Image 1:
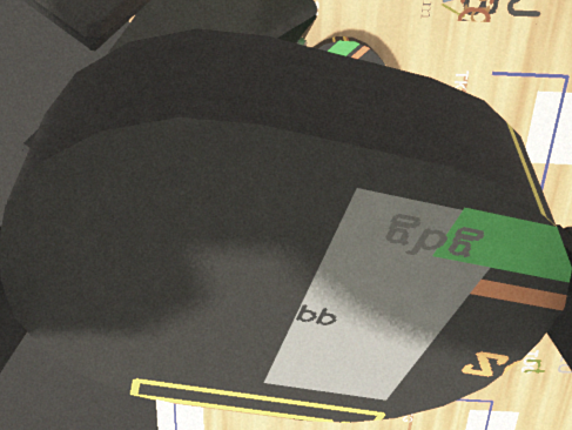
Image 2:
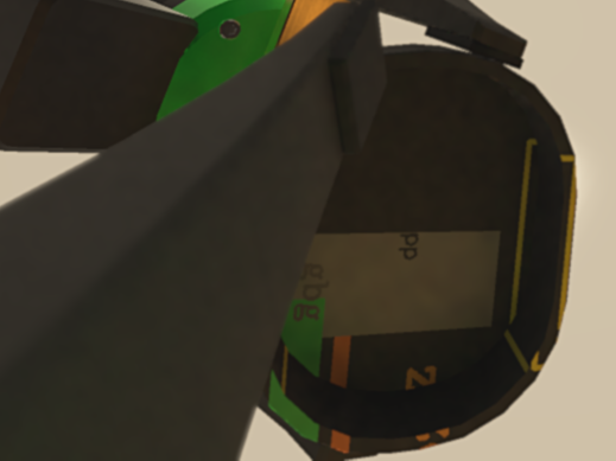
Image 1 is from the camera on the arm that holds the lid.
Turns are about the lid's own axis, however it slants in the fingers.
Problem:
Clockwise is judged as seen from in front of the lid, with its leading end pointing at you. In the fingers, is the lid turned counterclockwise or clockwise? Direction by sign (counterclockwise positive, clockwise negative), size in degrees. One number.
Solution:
+15
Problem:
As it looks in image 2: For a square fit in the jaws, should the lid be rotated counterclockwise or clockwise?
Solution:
clockwise
